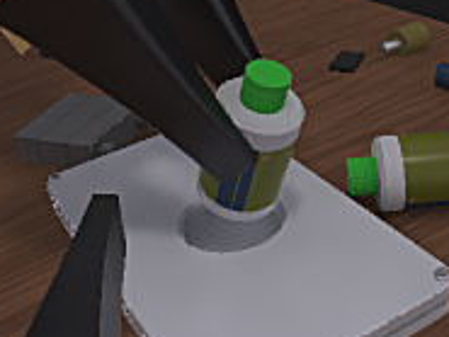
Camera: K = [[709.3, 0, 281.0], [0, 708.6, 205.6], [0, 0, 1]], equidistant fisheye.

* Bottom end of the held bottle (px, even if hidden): (235, 194)
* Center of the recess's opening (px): (231, 218)
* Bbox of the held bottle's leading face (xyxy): [200, 169, 270, 220]
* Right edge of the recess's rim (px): (280, 210)
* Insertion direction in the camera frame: [0.09, 0.82, 0.56]
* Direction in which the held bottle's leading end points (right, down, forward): [-0.23, 0.68, 0.70]
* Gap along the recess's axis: 12.4 mm
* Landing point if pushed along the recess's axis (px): (239, 219)
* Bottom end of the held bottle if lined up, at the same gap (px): (227, 193)
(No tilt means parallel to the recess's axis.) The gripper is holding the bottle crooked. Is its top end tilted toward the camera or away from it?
toward
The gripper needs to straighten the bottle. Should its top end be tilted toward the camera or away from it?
away
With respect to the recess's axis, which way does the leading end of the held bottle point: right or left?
Left
